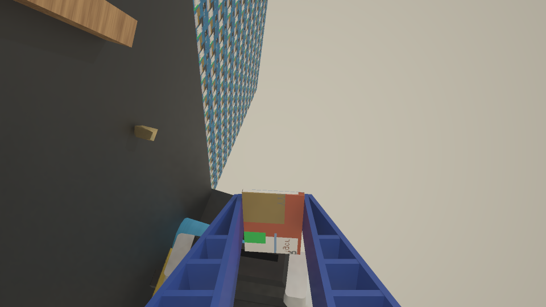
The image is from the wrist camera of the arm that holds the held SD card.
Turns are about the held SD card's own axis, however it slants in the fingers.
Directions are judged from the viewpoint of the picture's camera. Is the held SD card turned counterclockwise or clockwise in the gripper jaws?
Clockwise
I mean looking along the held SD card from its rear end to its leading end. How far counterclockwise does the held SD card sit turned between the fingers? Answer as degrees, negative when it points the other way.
-4
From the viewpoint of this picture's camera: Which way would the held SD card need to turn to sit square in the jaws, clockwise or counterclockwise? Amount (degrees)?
Counterclockwise, 4°
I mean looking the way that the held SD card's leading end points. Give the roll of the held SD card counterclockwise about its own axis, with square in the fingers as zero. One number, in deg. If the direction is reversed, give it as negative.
-4
